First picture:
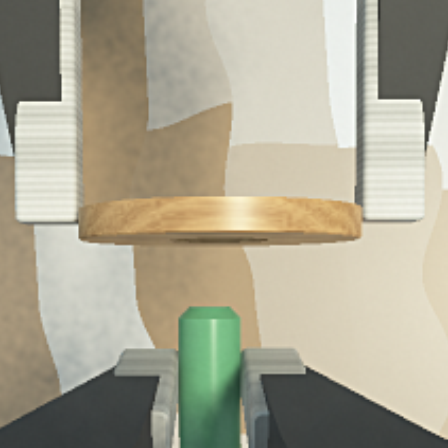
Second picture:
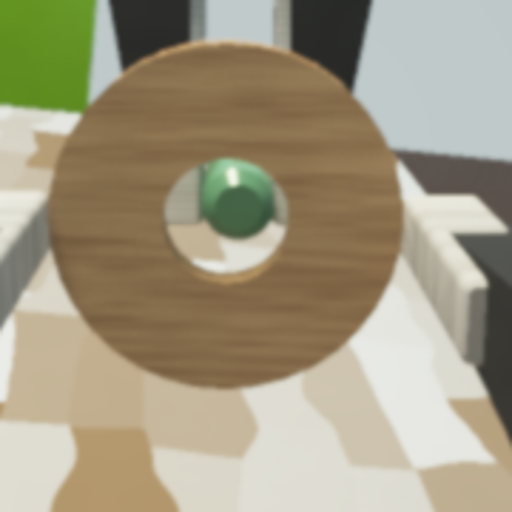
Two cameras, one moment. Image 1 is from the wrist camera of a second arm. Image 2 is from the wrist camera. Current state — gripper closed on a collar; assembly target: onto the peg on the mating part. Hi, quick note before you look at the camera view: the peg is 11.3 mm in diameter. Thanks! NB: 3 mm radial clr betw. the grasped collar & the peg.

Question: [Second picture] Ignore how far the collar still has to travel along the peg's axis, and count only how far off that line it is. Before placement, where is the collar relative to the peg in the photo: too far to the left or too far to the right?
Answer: It's too far to the left.

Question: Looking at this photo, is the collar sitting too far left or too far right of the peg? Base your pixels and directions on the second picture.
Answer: It's sitting too far left.

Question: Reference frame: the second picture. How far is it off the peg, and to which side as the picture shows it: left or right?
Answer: 1.8 mm to the left

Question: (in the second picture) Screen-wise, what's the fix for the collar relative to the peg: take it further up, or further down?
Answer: Take it further down on the screen.
